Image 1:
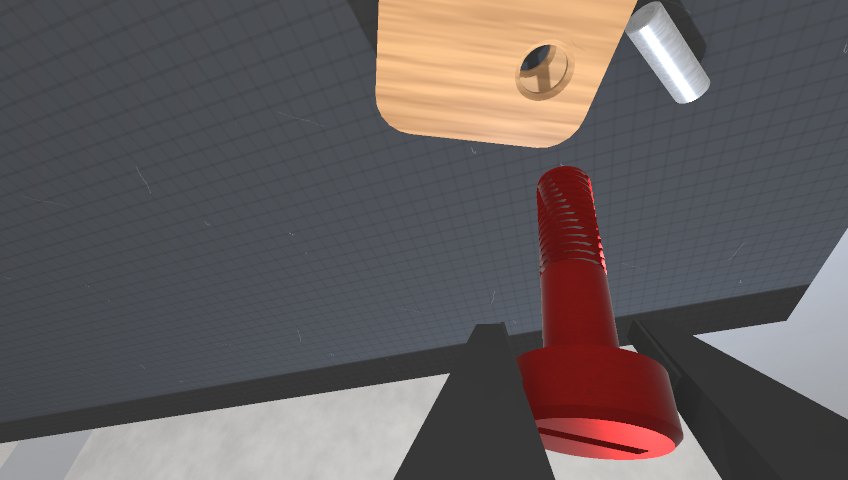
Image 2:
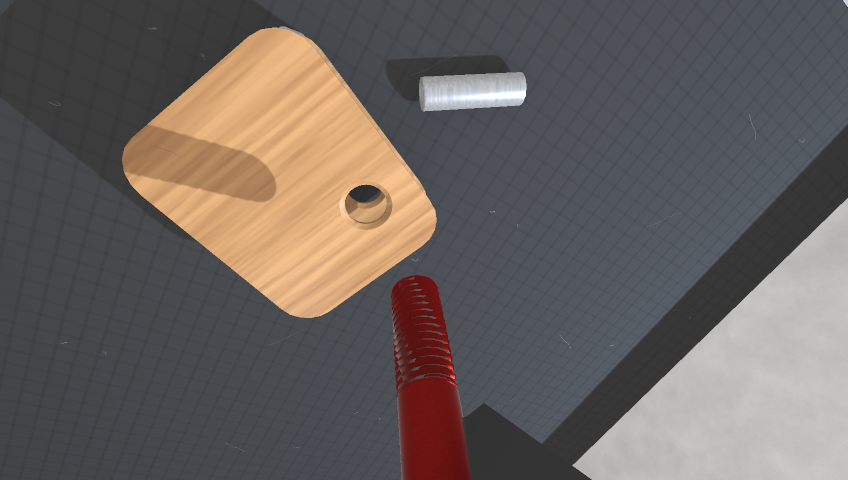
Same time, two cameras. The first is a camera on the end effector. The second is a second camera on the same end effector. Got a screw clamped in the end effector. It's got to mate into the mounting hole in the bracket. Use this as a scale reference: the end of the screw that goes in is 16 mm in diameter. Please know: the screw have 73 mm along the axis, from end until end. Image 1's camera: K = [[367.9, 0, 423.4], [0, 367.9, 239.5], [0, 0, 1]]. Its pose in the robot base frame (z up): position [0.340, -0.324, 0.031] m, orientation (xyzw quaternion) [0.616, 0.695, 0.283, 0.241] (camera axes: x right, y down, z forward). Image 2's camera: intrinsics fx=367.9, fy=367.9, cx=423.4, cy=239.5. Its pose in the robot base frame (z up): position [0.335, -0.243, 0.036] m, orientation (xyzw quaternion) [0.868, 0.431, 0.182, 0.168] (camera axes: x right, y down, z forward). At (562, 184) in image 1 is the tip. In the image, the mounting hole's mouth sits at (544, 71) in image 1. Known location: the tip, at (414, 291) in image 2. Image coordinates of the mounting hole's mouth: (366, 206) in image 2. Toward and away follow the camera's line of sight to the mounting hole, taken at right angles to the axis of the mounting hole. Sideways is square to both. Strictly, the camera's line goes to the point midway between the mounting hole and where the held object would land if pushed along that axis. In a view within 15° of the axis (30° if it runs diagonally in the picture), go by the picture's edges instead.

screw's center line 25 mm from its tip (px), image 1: (569, 246)
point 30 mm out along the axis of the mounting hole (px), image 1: (570, 108)
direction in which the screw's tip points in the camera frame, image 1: [0.17, -0.76, 0.63]
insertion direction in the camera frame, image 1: [-0.01, -0.69, 0.72]
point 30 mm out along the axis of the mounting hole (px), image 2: (369, 239)
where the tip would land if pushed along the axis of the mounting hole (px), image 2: (400, 236)
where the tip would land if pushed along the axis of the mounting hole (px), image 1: (533, 124)

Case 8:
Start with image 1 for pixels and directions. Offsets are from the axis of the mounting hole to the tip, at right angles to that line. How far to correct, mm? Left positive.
-12.3 mm

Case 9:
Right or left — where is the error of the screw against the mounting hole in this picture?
Left

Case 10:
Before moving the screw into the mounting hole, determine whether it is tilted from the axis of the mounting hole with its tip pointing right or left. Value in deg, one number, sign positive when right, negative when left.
12

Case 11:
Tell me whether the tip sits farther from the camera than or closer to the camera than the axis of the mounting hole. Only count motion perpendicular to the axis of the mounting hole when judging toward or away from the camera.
farther

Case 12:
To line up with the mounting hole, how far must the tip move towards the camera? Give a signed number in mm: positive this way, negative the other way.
15.7

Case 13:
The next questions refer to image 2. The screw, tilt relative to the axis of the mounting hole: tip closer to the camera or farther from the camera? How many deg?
11° closer
